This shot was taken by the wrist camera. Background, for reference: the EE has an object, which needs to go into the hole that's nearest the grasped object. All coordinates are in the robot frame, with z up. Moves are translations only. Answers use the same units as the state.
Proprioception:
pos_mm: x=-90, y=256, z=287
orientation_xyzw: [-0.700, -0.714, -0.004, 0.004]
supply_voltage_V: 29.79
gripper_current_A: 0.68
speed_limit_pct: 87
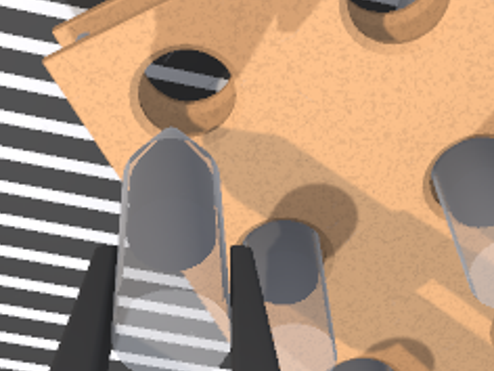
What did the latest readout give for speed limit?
87%

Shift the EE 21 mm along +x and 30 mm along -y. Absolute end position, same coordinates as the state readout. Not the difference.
x=-69, y=226, z=287
